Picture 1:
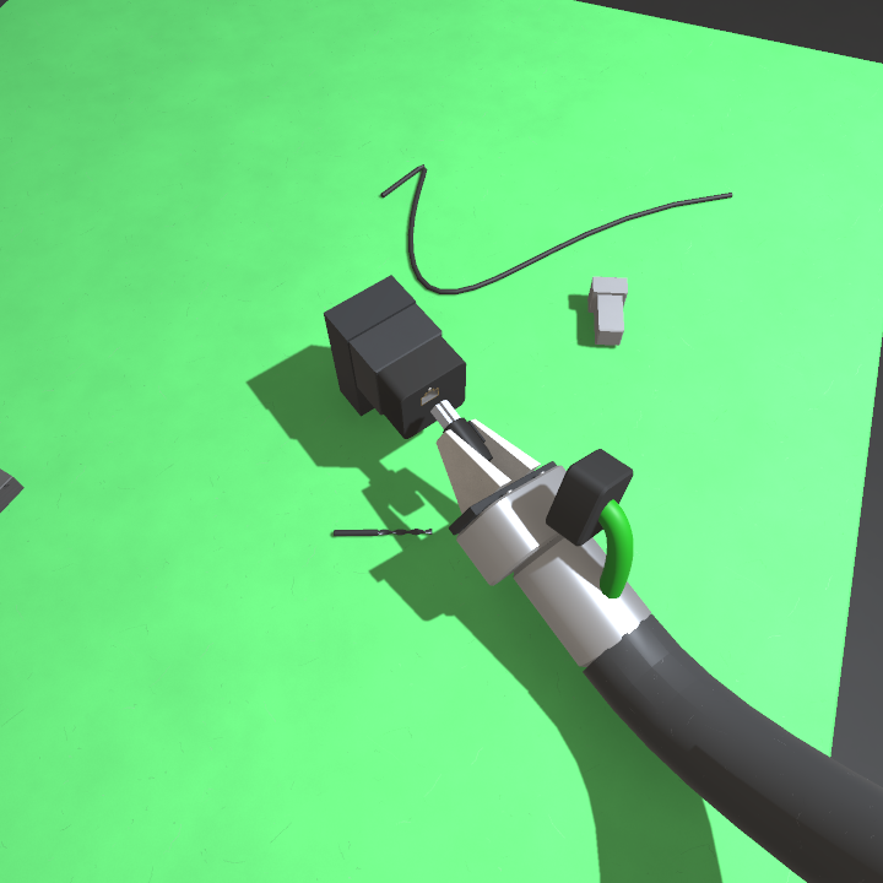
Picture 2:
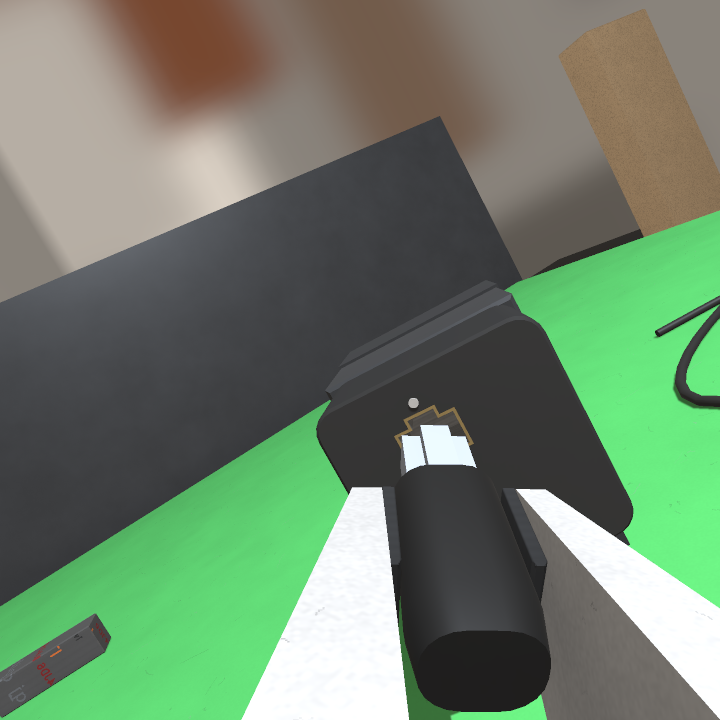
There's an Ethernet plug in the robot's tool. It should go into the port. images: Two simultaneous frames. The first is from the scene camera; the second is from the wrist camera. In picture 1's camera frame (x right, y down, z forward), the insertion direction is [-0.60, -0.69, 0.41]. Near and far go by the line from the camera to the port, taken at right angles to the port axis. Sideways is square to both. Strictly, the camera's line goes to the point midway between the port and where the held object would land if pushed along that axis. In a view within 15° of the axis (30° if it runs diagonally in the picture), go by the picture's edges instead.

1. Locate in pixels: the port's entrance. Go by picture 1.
[429, 396]

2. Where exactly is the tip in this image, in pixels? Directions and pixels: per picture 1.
[438, 405]

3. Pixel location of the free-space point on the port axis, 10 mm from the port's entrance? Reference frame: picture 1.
[439, 407]

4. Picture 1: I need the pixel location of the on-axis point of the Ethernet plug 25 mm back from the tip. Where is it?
[462, 437]

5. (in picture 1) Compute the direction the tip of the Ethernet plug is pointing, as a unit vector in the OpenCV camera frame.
[-0.59, -0.78, 0.22]

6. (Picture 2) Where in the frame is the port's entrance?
[433, 439]

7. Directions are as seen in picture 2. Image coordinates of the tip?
[432, 451]

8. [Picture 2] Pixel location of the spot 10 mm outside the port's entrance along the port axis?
[434, 457]

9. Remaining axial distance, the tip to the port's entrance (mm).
9.2 mm

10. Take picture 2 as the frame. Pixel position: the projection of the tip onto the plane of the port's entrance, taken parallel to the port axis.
[431, 435]

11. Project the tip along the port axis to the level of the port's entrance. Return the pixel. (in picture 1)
[429, 395]

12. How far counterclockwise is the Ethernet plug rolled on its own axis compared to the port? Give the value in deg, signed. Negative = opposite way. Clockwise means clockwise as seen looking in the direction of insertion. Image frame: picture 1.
-30

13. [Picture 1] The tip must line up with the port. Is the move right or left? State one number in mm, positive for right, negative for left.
-0.4

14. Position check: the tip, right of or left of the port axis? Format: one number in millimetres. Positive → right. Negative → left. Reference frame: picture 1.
0.4

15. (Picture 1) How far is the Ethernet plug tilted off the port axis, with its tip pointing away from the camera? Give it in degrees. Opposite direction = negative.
-11

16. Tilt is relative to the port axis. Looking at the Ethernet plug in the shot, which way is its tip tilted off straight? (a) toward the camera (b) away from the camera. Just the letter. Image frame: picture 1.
a

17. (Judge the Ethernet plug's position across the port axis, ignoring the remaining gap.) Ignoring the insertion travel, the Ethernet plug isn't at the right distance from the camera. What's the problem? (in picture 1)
It's too close to the camera.
